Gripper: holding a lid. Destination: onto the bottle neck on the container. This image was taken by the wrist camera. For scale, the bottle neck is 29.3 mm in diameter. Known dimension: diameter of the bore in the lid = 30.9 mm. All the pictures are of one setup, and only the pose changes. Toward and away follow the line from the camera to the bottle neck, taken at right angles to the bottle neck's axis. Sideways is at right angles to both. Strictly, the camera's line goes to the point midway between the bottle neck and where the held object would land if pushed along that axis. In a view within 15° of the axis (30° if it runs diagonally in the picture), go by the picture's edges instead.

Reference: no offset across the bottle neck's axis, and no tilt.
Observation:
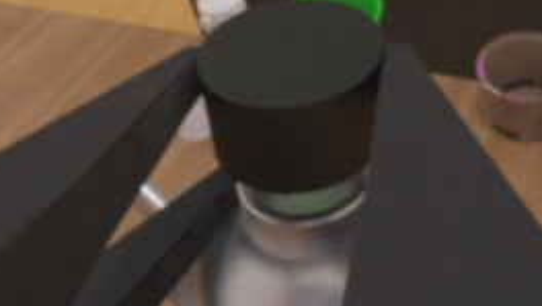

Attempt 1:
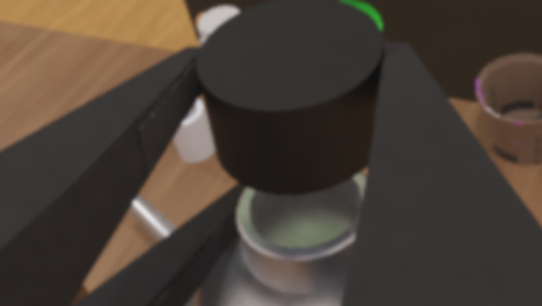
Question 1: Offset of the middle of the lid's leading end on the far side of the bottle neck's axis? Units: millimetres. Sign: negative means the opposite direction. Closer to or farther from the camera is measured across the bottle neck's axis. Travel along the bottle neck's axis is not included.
+2
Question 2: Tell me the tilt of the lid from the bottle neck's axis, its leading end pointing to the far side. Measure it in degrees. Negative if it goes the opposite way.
+2
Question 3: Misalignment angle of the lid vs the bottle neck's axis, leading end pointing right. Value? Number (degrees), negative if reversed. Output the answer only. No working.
+1
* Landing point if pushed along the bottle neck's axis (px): [310, 195]

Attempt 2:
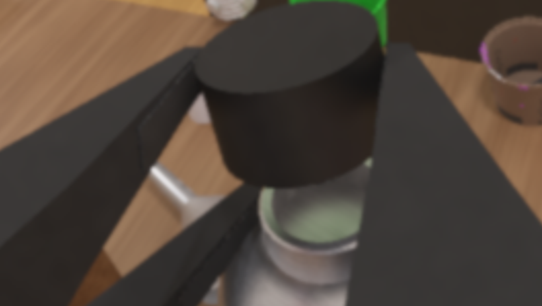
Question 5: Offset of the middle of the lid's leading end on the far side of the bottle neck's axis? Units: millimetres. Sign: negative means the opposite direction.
-2
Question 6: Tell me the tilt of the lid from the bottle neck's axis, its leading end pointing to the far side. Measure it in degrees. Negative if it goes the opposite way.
-12
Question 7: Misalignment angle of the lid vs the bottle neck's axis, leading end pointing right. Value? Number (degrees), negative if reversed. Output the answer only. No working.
+5
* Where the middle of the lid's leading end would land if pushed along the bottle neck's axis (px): [319, 203]

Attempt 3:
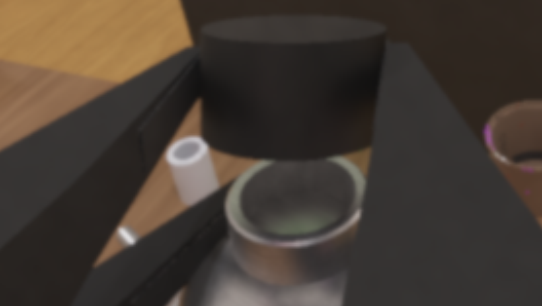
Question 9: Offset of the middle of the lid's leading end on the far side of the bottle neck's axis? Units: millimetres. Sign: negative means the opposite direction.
-2
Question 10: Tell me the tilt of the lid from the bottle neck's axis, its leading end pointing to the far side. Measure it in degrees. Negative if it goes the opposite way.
-18
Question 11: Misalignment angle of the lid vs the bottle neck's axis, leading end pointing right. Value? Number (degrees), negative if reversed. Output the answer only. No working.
-5
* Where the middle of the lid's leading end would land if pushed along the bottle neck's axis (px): [299, 198]

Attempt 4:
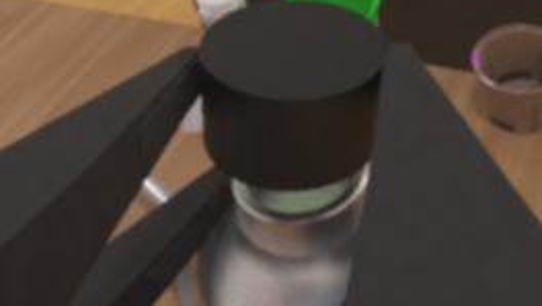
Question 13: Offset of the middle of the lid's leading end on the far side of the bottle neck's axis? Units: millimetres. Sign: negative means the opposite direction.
-3
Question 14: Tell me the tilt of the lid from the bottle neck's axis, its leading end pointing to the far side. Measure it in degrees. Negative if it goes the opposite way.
-3
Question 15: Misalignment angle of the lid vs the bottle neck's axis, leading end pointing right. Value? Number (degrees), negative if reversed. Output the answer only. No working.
-7
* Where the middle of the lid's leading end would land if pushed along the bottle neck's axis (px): [299, 179]

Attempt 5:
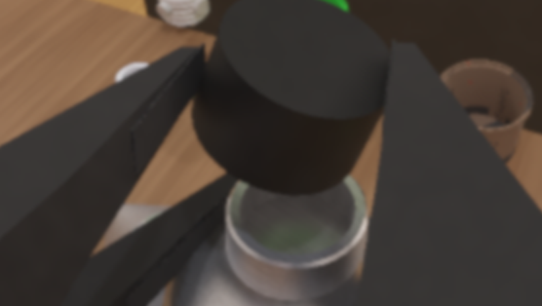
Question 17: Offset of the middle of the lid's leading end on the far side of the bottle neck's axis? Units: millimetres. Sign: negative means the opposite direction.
+6
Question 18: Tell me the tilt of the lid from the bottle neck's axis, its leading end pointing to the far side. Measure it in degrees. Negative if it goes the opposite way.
+2
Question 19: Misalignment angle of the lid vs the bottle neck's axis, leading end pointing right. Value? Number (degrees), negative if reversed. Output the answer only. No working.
-16
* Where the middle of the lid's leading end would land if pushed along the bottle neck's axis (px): [275, 183]

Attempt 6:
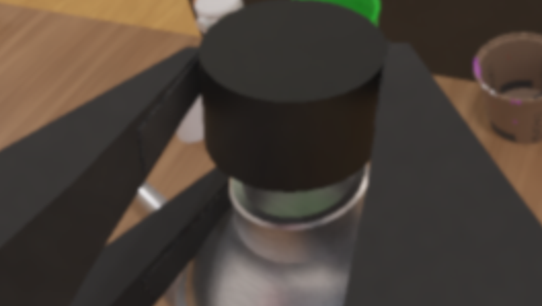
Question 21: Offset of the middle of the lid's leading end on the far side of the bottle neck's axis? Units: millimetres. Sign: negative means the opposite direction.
0
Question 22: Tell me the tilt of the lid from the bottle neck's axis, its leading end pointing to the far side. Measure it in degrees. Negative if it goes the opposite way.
-1
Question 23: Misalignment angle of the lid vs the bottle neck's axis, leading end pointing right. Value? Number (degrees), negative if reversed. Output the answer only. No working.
-6
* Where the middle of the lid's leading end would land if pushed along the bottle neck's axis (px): [299, 171]

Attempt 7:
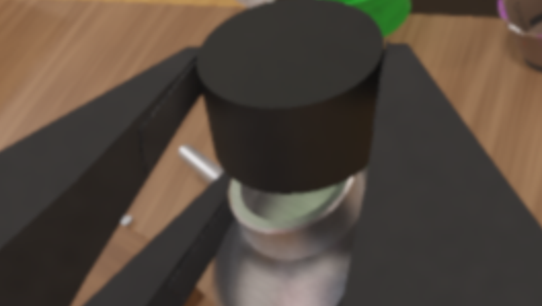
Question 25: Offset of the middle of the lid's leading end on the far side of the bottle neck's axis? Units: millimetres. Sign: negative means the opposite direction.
-9
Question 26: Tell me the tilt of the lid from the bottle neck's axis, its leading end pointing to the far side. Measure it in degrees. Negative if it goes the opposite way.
-2
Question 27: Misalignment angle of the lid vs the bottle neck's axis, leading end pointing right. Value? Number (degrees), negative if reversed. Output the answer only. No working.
-11
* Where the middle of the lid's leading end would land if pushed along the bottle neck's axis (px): [326, 190]
